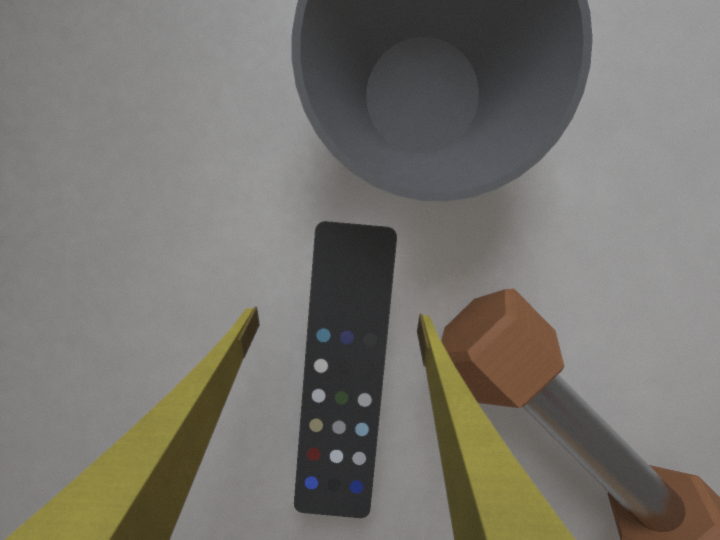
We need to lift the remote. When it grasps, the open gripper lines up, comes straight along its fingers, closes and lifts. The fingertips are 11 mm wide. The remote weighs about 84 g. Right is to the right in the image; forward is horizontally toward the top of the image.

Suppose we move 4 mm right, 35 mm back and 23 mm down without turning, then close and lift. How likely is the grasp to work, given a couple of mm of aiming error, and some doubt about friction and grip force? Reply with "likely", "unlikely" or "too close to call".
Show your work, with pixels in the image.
Open fingertips: (280, 368) and (416, 374)
Their height above the table: 7 mm
Way in: clear.
The fingers overlap it by 13 mm from their tips.
Width at the pads: 41 mm
Once gripped, the pads press on it head-on.
Weight: about 84 g
Center of mass: (344, 369)
The pads can hold that.
Answer: likely

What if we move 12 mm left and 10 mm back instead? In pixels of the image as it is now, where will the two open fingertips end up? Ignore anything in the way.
(233, 336) and (392, 343)

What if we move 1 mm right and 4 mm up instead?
(257, 317) and (421, 324)
